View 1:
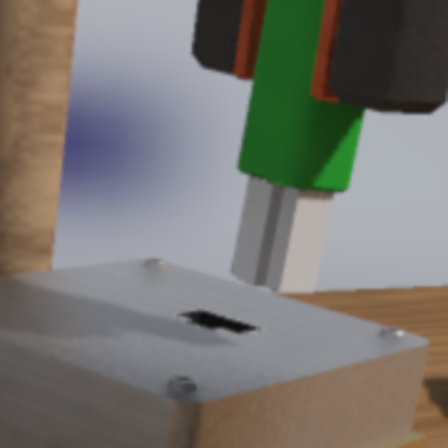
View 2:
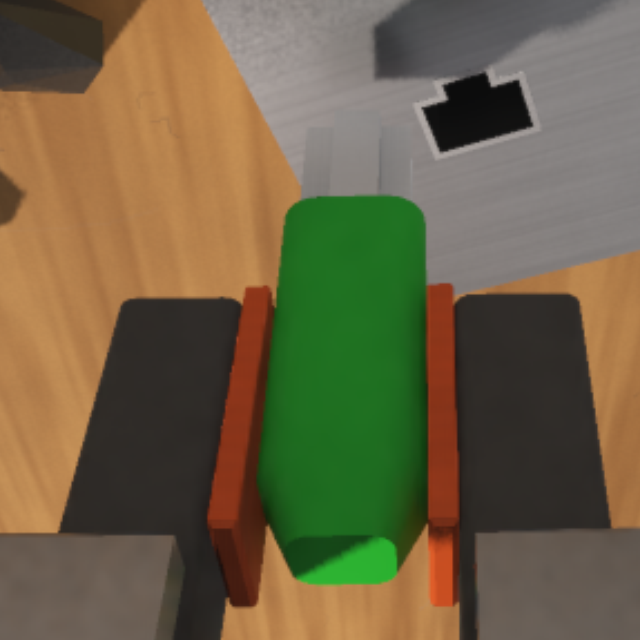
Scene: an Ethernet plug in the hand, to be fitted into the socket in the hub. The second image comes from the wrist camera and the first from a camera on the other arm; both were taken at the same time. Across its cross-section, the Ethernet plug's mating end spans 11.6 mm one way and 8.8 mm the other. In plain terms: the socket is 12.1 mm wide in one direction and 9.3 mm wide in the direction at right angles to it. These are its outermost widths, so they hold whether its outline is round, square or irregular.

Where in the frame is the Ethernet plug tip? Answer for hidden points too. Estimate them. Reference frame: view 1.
(271, 283)

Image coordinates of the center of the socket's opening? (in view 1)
(219, 321)

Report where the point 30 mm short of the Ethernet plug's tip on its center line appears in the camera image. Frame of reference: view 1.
(313, 74)

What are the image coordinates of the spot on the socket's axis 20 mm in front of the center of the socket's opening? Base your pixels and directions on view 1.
(240, 194)

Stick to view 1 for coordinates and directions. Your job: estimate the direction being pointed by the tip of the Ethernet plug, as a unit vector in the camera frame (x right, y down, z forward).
[-0.16, 0.93, 0.34]

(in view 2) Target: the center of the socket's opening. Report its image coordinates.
(478, 117)

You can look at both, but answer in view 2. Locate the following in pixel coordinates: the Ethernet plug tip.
(360, 148)

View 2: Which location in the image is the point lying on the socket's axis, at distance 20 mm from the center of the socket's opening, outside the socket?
(484, 224)

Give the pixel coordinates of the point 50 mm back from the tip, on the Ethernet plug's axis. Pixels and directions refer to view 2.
(343, 524)

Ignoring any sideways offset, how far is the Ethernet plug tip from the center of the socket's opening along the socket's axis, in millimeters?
10 mm

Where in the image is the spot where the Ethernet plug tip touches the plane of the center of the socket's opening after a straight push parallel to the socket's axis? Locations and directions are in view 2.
(363, 99)

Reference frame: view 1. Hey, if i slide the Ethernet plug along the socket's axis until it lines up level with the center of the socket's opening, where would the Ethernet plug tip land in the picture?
(260, 347)

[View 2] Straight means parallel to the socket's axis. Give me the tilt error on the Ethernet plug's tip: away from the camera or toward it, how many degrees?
Toward the camera, 2°

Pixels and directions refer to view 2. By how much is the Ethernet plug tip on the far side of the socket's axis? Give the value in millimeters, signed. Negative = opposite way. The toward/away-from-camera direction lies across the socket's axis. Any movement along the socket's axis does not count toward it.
-2

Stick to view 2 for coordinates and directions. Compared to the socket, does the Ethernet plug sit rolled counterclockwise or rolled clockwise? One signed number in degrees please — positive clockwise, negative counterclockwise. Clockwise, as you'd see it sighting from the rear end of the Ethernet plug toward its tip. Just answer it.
18

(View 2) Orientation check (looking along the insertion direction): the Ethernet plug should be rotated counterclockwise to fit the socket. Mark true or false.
True

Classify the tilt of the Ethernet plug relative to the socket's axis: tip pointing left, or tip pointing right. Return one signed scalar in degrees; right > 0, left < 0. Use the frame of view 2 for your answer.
0

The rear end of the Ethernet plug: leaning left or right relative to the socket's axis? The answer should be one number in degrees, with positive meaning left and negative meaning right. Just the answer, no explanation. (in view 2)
0

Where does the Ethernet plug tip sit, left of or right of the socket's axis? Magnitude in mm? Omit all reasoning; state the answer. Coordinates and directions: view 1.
right, 7 mm

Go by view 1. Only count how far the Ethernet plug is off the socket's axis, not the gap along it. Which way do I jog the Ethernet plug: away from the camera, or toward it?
away

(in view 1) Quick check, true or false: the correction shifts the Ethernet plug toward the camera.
False
